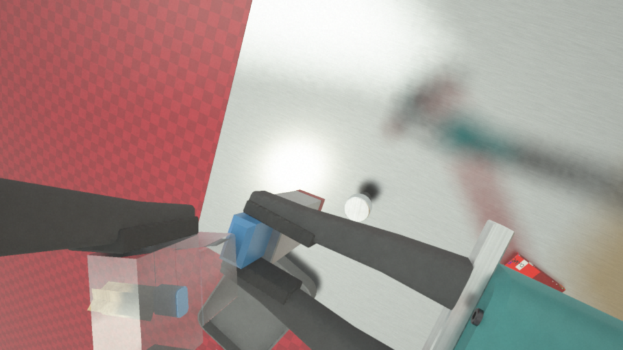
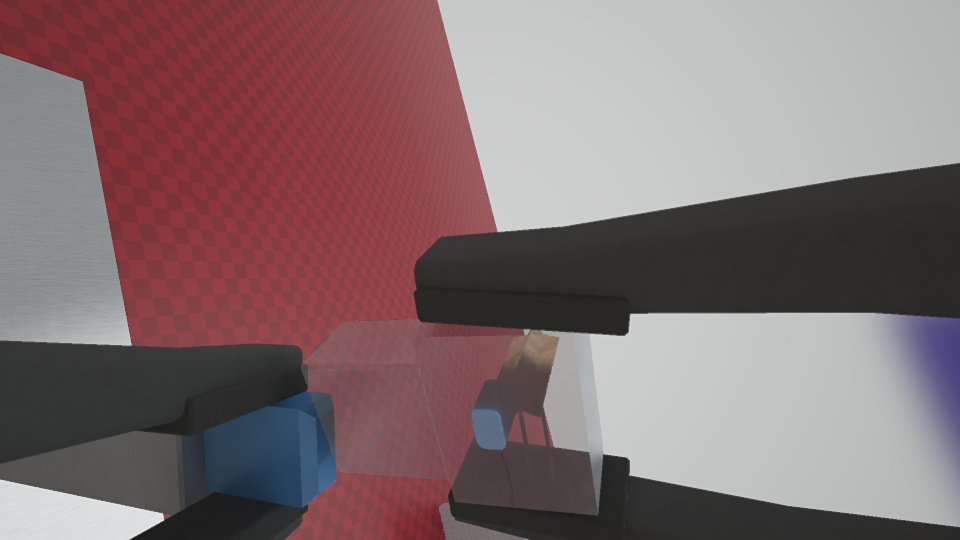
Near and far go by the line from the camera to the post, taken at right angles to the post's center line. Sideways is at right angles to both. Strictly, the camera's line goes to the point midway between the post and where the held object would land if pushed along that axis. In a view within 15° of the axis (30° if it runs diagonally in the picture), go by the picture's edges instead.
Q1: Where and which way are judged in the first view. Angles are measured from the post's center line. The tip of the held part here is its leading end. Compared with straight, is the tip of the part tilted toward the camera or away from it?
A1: The tip is tilted 3° toward the camera.
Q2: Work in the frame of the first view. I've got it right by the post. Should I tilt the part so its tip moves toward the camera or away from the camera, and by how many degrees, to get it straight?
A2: Tip away from the camera, 3°
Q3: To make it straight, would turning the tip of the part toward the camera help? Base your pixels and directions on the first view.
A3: No
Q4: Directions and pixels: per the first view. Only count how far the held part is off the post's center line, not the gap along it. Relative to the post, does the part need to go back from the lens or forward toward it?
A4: Forward toward the lens, 9 mm.
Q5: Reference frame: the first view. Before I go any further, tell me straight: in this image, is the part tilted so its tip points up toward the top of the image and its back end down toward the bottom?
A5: Yes
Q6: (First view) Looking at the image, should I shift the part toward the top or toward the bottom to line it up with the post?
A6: Shift it toward the top of the image.
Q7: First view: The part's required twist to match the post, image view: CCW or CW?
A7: CW
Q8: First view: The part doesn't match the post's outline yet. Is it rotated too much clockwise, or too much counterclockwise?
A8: It's rotated too much counterclockwise.
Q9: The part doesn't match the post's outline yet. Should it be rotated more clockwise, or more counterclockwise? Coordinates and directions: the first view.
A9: It should be rotated more clockwise.
